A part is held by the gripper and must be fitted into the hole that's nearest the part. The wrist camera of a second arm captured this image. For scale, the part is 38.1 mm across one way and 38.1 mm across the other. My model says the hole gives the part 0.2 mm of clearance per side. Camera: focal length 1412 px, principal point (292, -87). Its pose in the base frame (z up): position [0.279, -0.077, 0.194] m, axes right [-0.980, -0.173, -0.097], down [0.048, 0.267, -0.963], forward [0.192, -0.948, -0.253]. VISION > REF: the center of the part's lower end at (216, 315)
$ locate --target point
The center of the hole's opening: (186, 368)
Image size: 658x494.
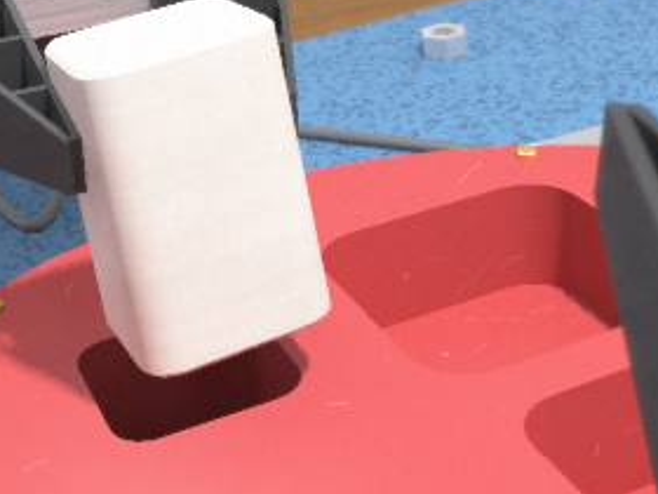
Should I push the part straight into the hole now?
Not yet. Swing the part's tail end 5 degrees to the right and 6 degrees nearer to the camera, pivoting on its lower end. Shift the part 7.1 mm to the left and 3.1 mm further from the camera. Then slide it straight in.

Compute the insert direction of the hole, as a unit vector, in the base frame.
[0.00, 0.00, -1.00]

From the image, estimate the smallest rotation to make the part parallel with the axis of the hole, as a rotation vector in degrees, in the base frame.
[-4, -6, 0]
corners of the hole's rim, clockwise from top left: (68, 350), (242, 297), (314, 386), (121, 451)
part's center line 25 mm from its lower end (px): (190, 196)
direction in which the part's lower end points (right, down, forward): [0.19, 0.97, 0.17]
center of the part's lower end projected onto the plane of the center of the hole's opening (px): (223, 370)
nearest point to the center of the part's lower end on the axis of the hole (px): (179, 313)
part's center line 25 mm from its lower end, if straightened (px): (202, 199)
